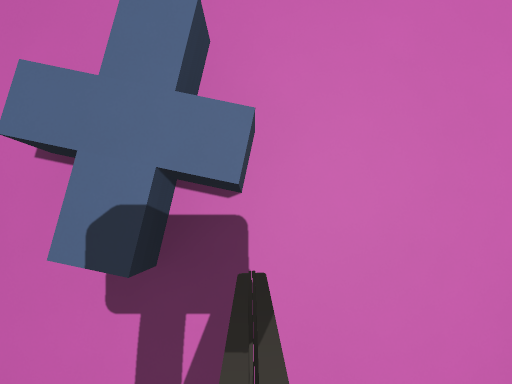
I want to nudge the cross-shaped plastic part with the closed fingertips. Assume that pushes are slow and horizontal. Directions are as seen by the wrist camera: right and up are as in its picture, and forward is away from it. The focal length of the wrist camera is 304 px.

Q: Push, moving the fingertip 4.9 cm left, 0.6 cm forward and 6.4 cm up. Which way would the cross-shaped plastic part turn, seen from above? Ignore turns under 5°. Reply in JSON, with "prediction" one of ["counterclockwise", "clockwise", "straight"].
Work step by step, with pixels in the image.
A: The push goes from (252, 282) to (96, 75).
In the image, it goes mostly up.
The center of mass is at (142, 132). Projected to the push's height, it's at (132, 124).
The push's line passes through the center of mass.
Pushing up, through the center of mass, slides it with almost no turn.
Answer: {"prediction": "straight"}
